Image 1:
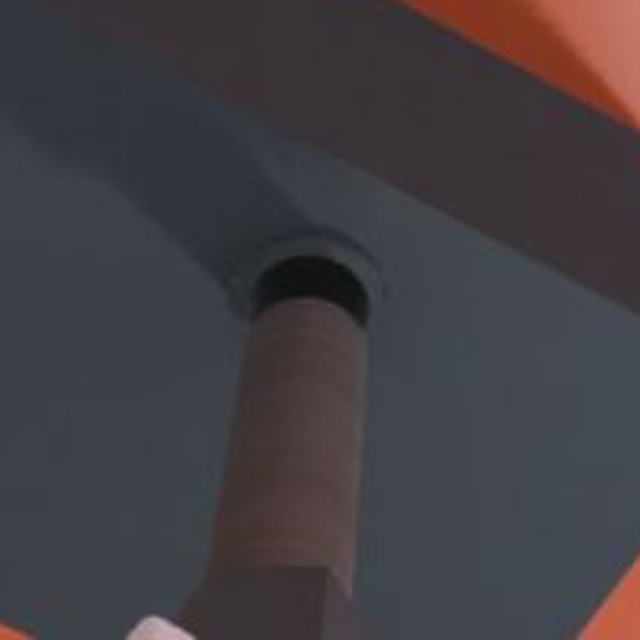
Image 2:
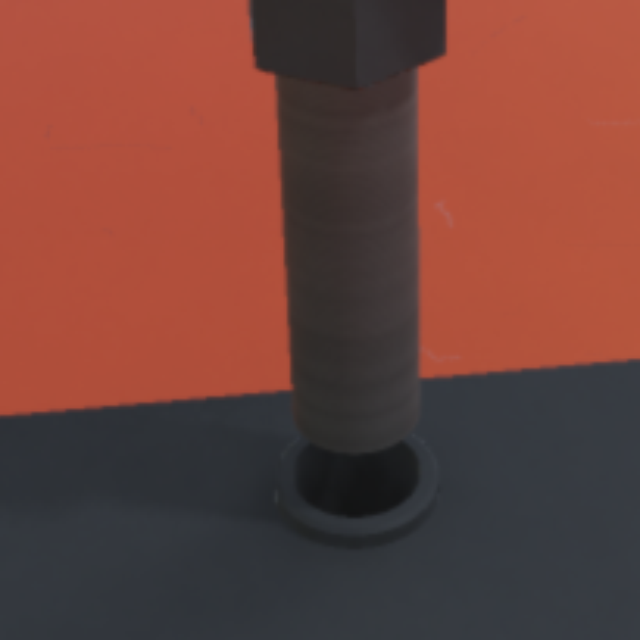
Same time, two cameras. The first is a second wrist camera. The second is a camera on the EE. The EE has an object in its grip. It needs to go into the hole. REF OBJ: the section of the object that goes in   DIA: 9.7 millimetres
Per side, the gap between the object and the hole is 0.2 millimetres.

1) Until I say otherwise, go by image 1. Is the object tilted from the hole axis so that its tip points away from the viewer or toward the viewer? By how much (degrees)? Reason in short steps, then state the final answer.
If it were straight, the object would be seen about 34° from end-on
It's seen about 34° from end-on
Its back end leans 34 - 34 = 0°
So: 0°
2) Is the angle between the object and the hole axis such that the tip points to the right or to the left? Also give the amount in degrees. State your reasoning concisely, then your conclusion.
Tip at x=305, y=350
30 mm back along its center line: x=273, y=618
If it were straight, that would be at x=276, y=620
The difference has a component of 2.6 px to the left
At about 15.66 px/mm, that's 2.6 / 15.66 = 0.2 mm
Its back end leans asin(0.2 / 30) = 0° that way
So: 0°
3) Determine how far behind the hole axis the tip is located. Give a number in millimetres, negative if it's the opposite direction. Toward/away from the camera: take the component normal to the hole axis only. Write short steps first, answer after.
Image 1: tip at x=305, y=350, hole at x=309, y=308
Image 2: tip at x=356, y=409, hole at x=356, y=471
Let g be the gap along the axis, d the offset away from image 1's camera, and s the offset to the right in image 1
s ≈ 0.1 mm
In image 1 it looks 3.3 mm out along the axis: 0.54 g + 0.84 d = 3.3
In image 2 it looks 4.6 mm out along the axis: 0.73 g - 0.59 d + 0.33 s = 4.6
Solving: g = 6.2 mm, d = -0.1 mm
So: -0.1
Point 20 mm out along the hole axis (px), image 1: x=292, y=460
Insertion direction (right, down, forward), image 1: [-0.03, -0.32, 0.95]
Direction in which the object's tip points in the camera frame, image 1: [-0.02, -0.32, 0.95]
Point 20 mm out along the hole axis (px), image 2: x=352, y=263
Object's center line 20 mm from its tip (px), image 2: x=350, y=192
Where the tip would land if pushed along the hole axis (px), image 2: x=357, y=470
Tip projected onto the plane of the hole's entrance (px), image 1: x=310, y=308
